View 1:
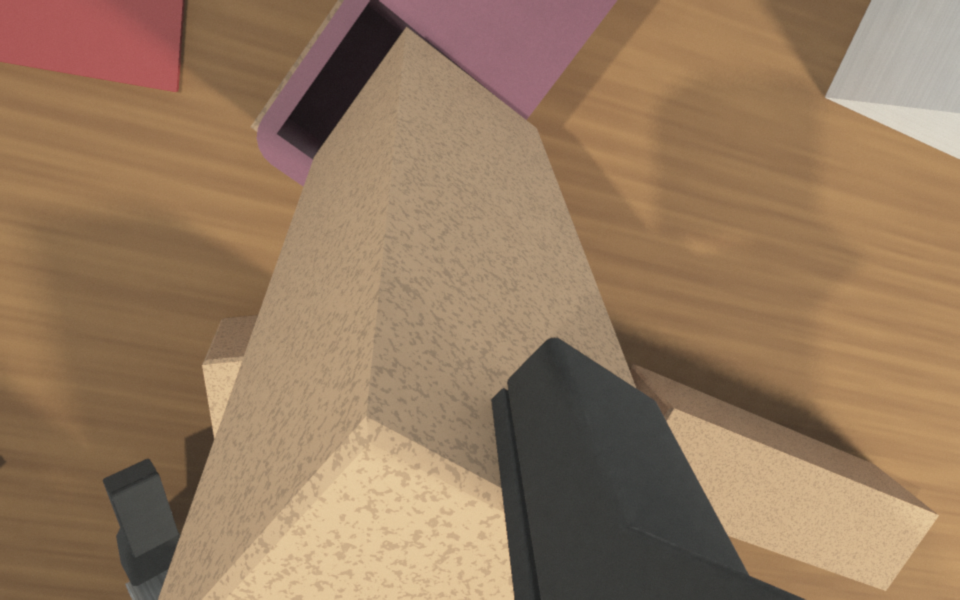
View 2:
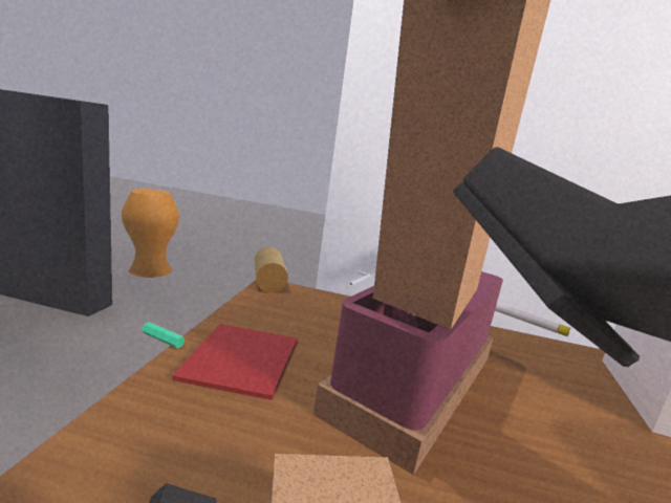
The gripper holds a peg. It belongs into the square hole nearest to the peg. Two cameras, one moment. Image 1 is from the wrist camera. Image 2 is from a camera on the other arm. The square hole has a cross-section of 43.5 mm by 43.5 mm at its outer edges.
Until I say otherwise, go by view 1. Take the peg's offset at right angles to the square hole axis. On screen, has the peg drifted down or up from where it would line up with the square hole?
Down
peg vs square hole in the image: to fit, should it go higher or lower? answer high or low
high
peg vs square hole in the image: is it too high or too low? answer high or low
low
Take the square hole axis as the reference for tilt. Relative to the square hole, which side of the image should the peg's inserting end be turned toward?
Left
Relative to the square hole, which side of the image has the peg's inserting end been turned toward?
Right
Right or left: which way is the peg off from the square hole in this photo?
It's off to the right.
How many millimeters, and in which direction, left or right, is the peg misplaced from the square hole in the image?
7.8 mm, right
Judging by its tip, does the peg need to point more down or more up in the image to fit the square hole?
down
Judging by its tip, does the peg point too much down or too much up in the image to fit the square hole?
up
